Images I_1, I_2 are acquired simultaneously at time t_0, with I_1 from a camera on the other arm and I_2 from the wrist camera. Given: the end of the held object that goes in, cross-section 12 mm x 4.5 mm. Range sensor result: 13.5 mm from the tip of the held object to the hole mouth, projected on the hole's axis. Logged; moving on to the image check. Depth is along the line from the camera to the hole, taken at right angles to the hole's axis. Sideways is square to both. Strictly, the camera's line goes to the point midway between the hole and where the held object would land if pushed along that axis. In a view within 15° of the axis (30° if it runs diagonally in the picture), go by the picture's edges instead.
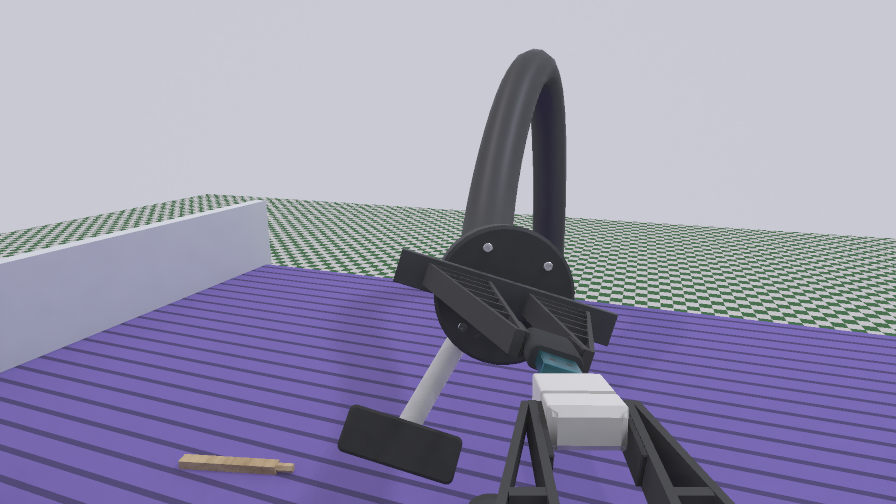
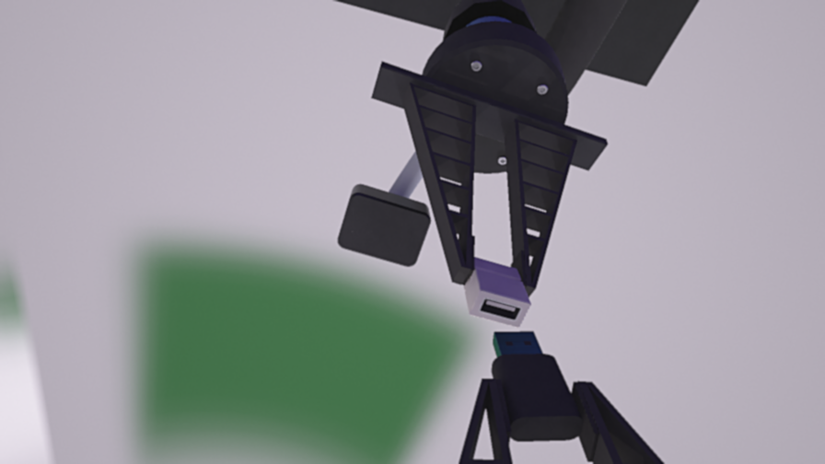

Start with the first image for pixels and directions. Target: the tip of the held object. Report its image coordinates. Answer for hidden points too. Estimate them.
(561, 375)

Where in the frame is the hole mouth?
(566, 392)

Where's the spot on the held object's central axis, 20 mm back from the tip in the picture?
(551, 355)

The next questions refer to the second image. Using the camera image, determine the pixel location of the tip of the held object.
(512, 336)

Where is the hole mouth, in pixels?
(500, 309)

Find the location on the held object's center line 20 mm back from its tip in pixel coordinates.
(530, 386)

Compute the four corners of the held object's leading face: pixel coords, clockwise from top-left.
(493, 331), (533, 330), (531, 342), (492, 343)

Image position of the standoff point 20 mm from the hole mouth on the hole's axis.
(512, 350)

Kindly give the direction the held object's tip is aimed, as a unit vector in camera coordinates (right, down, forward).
[-0.05, -0.45, 0.89]

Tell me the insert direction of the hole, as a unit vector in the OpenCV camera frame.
[-0.01, -0.43, 0.90]

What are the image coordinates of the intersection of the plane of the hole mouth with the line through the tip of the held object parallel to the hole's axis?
(504, 310)

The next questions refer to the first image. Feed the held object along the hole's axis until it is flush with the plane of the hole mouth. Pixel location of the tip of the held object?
(571, 392)

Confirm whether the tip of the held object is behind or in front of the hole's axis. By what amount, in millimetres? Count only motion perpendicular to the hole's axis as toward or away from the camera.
0.8 mm behind

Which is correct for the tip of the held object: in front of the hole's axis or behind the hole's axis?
Behind

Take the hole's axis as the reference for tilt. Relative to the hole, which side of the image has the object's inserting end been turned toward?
Left

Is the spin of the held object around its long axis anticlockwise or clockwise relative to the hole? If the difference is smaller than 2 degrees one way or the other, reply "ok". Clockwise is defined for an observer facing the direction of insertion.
Anticlockwise

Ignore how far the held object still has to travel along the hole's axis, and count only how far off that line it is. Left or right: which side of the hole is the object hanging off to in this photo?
right

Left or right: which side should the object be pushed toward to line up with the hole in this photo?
left

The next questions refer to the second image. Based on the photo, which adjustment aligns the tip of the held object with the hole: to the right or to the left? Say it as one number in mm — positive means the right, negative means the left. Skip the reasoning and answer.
-1.2

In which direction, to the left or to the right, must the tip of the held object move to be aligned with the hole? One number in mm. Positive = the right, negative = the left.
-1.2
